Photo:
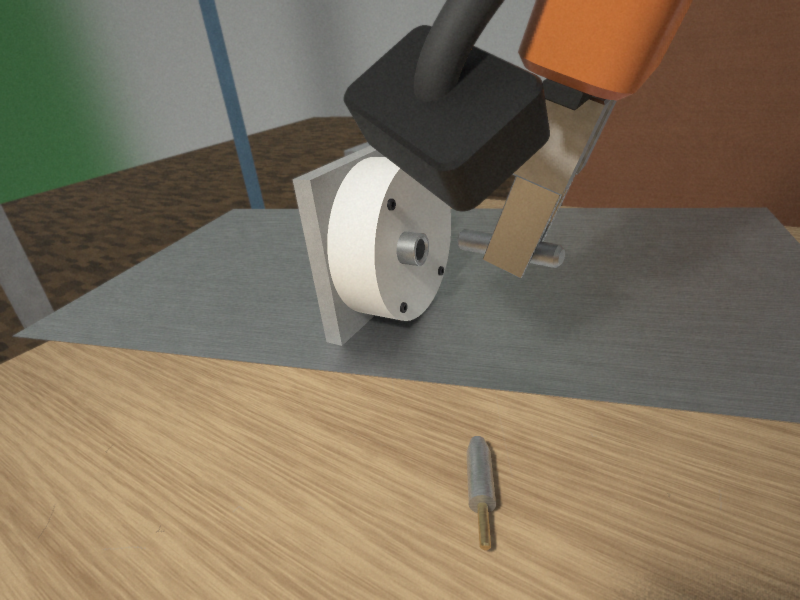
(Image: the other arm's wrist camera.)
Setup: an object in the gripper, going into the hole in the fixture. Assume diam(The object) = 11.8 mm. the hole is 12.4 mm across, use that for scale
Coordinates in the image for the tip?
[460, 238]
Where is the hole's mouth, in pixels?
[422, 249]
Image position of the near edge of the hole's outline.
[417, 249]
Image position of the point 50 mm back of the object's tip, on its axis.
[545, 254]
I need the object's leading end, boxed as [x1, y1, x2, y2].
[457, 231, 464, 245]
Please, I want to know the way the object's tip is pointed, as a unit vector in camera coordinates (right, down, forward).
[-0.78, -0.23, 0.59]
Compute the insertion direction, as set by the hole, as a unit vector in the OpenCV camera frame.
[-0.87, -0.15, 0.47]
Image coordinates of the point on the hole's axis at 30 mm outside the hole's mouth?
[470, 255]
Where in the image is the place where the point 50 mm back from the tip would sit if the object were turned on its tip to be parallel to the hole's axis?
[551, 247]
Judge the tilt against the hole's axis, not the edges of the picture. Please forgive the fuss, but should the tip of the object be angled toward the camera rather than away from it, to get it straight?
Yes
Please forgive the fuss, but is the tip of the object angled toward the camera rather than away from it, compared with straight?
No
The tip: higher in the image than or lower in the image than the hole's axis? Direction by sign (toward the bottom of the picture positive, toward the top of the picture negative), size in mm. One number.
-8.5
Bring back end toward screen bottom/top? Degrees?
Toward screen top, 4°
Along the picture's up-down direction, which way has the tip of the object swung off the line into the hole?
Upward
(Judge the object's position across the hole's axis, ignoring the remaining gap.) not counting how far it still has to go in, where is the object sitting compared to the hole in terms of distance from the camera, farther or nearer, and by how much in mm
farther, 3.7 mm
